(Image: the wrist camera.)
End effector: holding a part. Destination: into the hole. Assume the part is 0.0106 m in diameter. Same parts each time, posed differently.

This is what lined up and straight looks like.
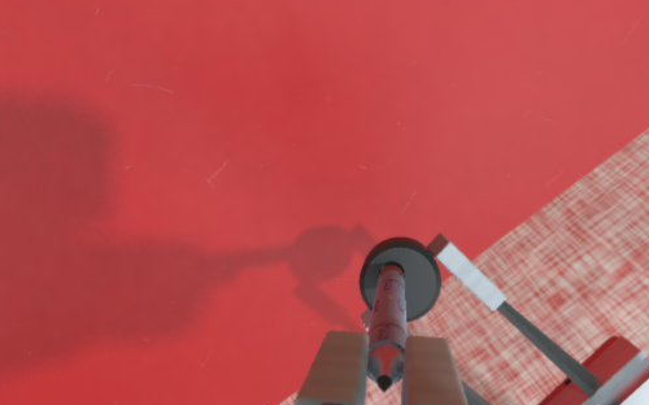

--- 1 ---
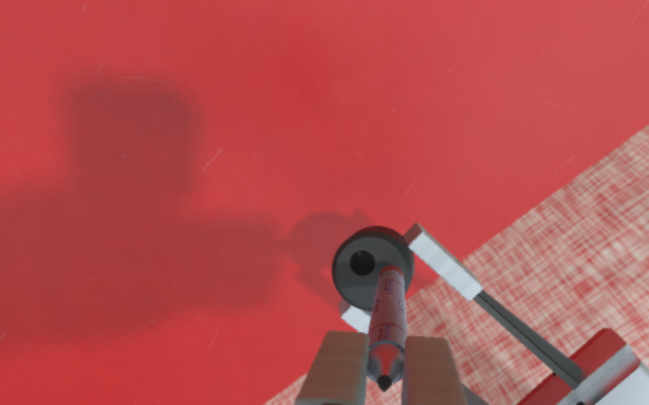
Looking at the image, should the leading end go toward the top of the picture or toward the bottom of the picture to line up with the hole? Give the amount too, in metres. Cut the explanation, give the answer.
0.004 m up
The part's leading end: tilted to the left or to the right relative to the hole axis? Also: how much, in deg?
4.8° left
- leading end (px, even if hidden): (391, 277)
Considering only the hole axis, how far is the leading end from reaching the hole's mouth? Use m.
Unclear from nearly end-on: about 0.000 to 0.020 m. A side view would settle it.

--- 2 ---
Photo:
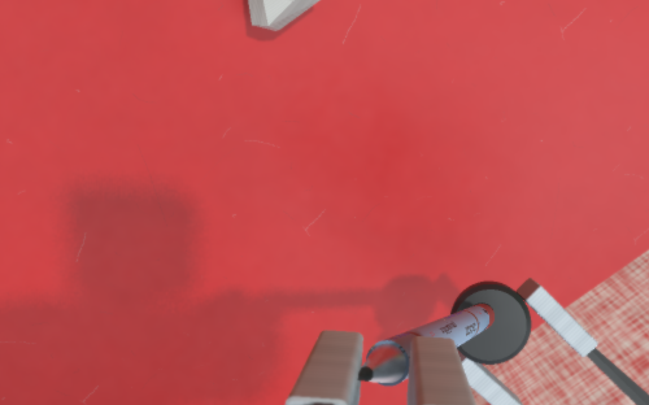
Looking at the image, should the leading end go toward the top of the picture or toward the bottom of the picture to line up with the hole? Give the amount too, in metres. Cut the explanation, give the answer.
0.002 m down
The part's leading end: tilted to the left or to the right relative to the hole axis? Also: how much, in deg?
11.4° right
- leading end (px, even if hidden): (482, 316)
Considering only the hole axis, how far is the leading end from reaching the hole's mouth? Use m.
Unclear from nearly end-on: about 0.000 to 0.024 m. A side view would settle it.

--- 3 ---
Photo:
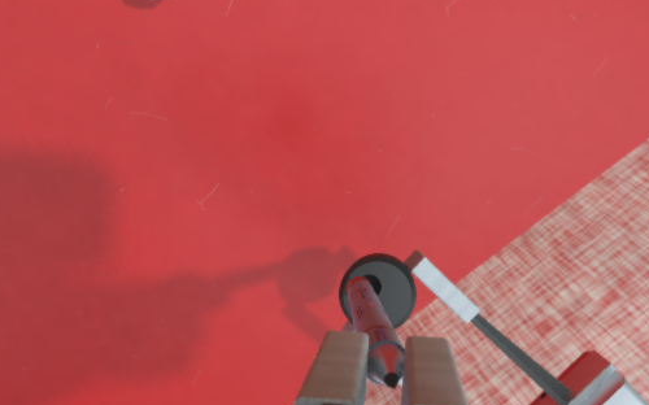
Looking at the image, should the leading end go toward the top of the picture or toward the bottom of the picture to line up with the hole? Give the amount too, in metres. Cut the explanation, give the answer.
0.002 m down
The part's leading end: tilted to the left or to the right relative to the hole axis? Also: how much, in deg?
6.4° left
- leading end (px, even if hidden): (359, 288)
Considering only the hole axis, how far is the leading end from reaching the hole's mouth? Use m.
Unclear from nearly end-on: about 0.004 to 0.032 m. A side view would settle it.

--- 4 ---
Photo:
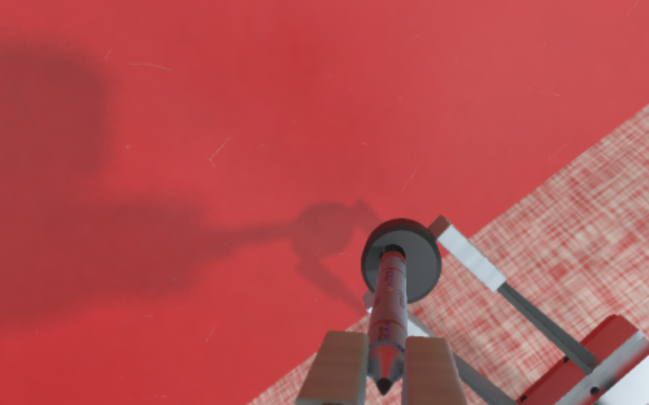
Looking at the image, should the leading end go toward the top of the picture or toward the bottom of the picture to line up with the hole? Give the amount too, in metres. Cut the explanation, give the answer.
0.000 m
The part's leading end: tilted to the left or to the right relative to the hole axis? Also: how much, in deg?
0.1° right
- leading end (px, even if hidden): (392, 263)
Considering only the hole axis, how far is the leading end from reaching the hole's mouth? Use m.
Unclear from nearly end-on: about 0.000 to 0.022 m. A side view would settle it.

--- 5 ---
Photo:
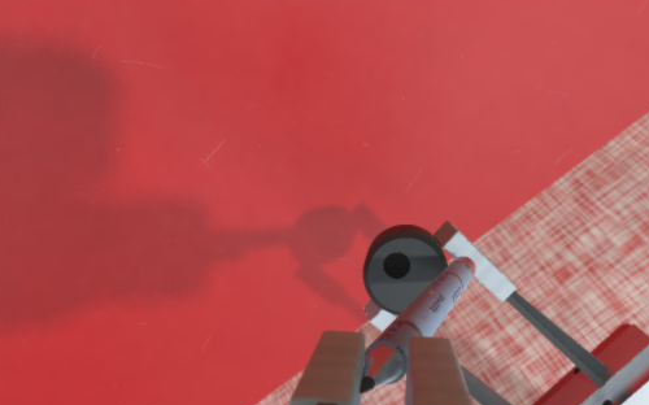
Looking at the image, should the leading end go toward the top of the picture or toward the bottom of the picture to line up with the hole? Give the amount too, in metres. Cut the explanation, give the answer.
0.001 m up
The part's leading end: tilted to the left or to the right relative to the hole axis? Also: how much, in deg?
14.4° right
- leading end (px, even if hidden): (463, 268)
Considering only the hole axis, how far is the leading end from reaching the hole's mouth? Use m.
Unclear from nearly end-on: about 0.000 to 0.010 m. A side view would settle it.

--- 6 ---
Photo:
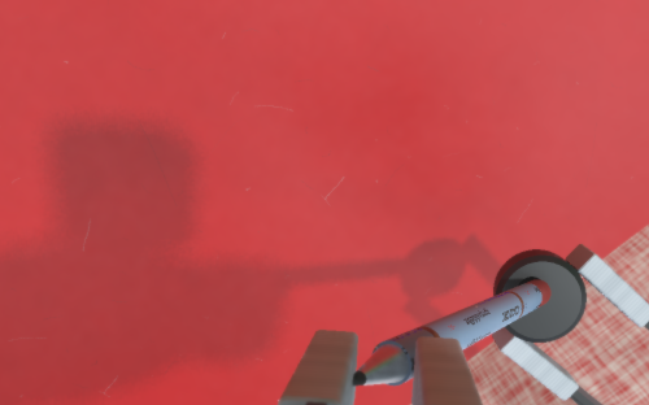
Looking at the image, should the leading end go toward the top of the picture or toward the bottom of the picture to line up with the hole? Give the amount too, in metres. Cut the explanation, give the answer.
0.000 m
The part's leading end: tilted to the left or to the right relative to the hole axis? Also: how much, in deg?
21.8° right
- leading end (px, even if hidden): (538, 292)
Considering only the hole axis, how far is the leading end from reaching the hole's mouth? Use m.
Unclear from nearly end-on: about 0.000 to 0.011 m. A side view would settle it.

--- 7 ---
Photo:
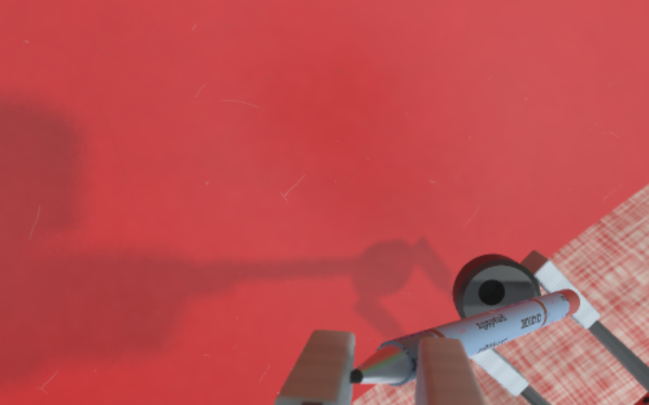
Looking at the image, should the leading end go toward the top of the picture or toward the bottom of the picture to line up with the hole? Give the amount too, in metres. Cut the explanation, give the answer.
0.001 m down
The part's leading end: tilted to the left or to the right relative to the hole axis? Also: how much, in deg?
34.4° right
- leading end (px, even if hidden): (567, 302)
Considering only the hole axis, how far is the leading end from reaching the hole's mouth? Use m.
Unclear from nearly end-on: about 0.005 to 0.032 m. A side view would settle it.
